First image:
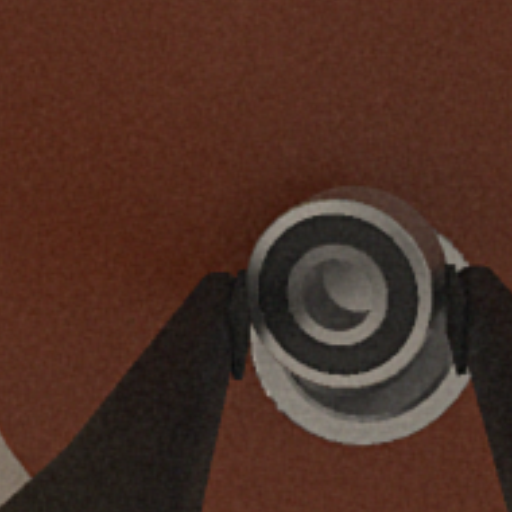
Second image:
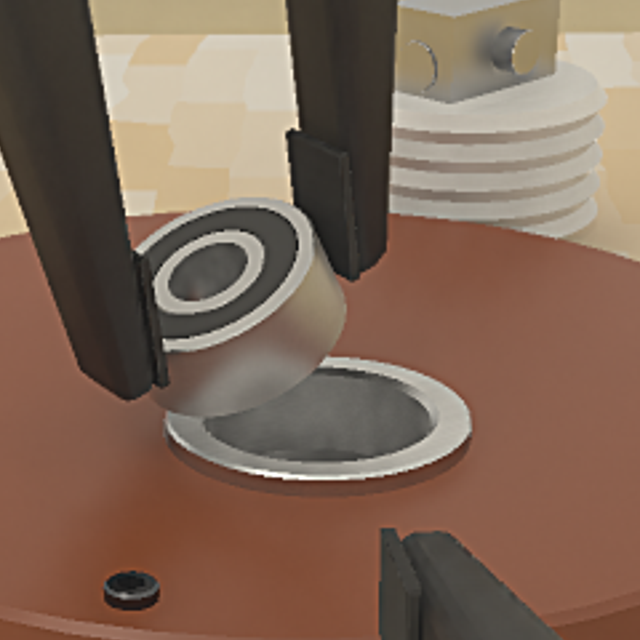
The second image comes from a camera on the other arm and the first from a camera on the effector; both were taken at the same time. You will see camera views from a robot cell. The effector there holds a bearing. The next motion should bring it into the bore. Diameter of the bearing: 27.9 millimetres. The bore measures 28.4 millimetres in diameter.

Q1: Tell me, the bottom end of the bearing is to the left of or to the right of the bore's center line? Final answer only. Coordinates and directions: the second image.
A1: Left
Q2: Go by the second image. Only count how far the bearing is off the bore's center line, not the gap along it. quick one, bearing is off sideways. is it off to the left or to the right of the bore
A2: to the left
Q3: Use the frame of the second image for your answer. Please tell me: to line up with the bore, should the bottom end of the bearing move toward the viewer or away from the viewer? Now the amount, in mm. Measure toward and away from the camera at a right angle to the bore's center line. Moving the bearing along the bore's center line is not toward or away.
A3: 5.8 mm toward
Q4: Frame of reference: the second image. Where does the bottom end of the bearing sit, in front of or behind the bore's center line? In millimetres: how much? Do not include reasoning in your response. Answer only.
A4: 5.8 mm behind
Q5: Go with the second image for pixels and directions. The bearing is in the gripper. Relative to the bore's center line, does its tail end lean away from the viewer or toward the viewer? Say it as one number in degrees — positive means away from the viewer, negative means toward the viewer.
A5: -20
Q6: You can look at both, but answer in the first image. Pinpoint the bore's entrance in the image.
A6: (370, 331)
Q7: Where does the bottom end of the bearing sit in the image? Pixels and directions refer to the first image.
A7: (356, 277)
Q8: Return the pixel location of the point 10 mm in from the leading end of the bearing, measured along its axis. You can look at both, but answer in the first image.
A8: (339, 293)
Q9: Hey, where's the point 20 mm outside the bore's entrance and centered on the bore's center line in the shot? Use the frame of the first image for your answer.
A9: (405, 364)
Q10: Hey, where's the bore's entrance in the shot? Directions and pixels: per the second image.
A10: (316, 412)
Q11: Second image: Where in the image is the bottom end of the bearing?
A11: (241, 337)
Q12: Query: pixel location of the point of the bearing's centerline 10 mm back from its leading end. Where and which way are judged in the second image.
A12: (212, 280)
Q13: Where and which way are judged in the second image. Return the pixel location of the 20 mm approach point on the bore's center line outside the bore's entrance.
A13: (320, 261)
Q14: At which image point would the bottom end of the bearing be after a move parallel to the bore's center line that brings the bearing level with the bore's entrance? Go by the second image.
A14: (240, 393)
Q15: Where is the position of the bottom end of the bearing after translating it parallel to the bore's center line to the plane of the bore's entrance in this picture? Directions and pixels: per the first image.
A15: (344, 267)
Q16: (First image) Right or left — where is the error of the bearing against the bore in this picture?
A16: Left
